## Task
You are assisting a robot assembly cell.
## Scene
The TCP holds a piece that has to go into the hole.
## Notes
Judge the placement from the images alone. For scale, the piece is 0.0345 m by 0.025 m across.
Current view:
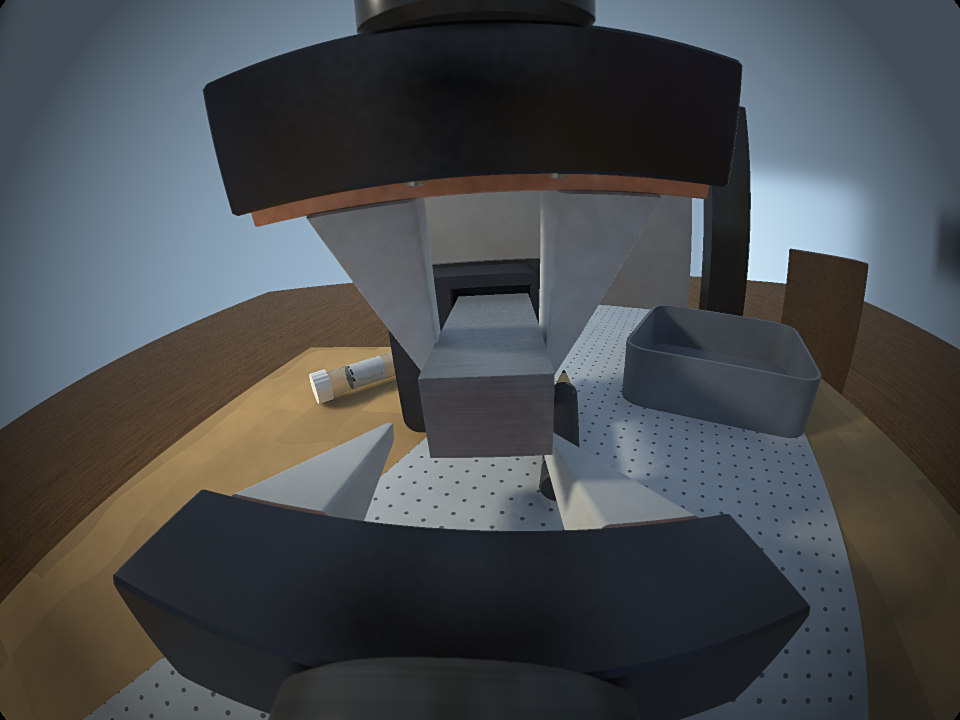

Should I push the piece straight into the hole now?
Yes. It's lined up and straight, so push it straight in.
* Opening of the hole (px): [492, 316]
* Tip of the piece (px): [494, 319]
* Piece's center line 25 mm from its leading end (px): [493, 334]
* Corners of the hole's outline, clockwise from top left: [451, 290], [530, 286], [531, 342], [456, 345]
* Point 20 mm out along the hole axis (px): [491, 328]
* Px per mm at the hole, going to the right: 2.0
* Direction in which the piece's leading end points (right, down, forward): [0.05, -0.38, 0.92]
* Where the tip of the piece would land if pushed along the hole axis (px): [494, 318]
